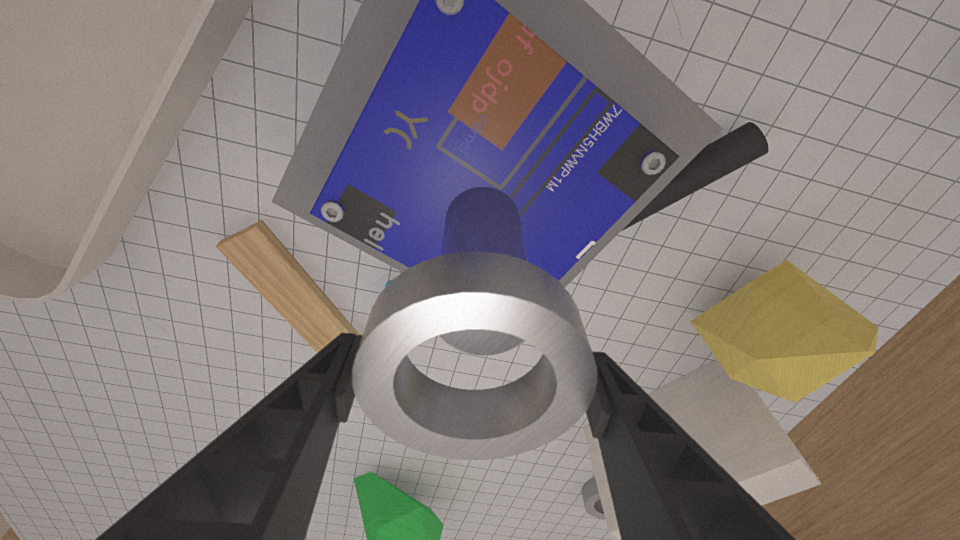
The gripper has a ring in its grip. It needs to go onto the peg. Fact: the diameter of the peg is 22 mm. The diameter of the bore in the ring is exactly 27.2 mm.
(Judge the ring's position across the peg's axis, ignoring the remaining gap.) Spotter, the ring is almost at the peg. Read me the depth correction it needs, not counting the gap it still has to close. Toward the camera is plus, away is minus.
-0.7 mm

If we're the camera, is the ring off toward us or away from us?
toward us

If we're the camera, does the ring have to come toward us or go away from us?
away from us

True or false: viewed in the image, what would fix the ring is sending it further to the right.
True
